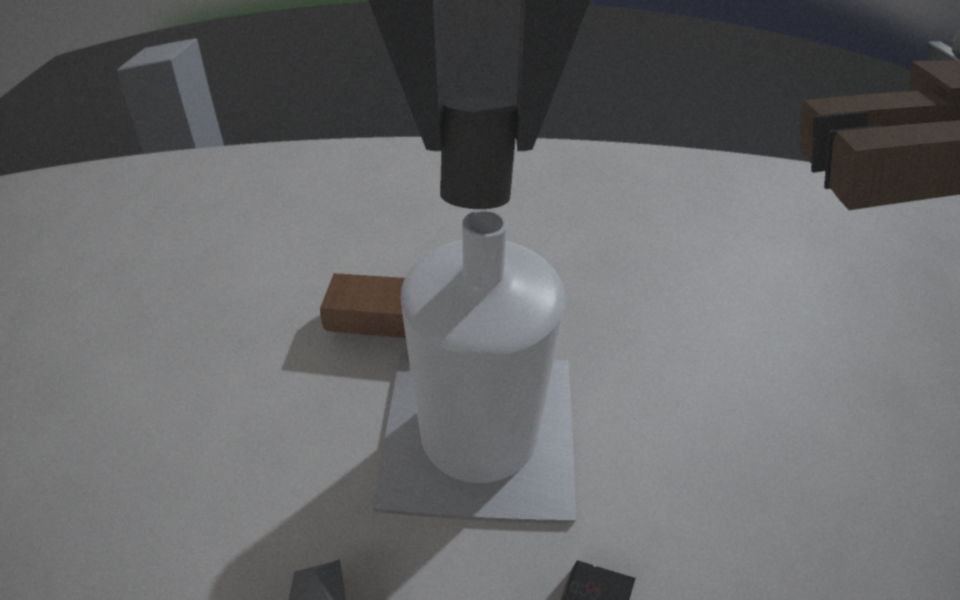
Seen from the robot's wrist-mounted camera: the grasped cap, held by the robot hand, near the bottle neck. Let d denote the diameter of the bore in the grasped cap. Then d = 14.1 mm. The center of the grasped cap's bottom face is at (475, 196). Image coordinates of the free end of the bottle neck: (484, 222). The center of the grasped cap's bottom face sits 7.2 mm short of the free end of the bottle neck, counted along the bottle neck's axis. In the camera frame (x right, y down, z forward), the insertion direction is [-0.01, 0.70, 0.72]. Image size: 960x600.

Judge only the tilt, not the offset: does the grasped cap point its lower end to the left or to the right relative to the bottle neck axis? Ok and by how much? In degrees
Left, 3 degrees
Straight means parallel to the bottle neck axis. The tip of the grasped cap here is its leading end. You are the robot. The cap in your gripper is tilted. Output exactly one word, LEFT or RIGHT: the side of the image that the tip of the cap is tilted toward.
LEFT
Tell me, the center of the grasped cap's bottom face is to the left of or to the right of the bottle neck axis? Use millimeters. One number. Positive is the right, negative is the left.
-2.7
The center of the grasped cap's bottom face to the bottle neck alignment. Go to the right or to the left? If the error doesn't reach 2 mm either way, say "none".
Right
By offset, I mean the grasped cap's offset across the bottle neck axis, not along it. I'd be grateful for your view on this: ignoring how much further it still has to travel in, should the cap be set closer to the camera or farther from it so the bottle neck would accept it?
closer
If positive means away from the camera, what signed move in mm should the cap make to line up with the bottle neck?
-1.8 mm
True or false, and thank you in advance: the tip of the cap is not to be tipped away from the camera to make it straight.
False
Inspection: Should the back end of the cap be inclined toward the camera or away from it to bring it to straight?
The back end should be inclined 14° toward the camera.
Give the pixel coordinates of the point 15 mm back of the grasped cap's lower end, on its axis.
(478, 141)
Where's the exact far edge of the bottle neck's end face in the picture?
(484, 209)
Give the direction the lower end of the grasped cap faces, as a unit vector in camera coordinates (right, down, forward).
[-0.06, 0.85, 0.53]
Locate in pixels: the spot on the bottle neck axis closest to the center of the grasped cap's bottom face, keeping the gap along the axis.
(485, 200)
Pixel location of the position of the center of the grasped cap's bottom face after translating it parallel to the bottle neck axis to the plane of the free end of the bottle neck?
(474, 218)
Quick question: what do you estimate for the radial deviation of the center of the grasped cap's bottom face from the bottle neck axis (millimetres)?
3.2 mm
